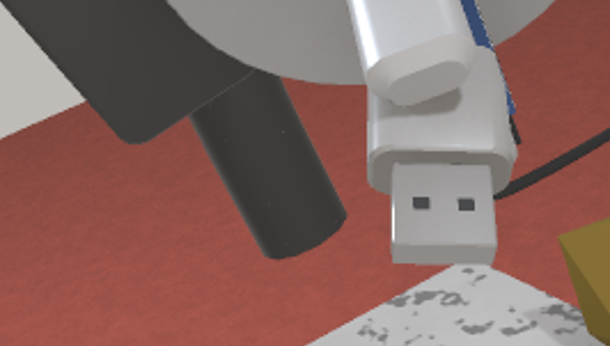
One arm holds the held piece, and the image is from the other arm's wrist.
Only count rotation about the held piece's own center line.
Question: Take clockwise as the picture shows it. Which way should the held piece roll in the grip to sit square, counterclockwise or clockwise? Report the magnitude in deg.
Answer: counterclockwise, 22.1 degrees

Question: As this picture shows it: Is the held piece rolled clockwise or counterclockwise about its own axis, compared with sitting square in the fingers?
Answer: clockwise
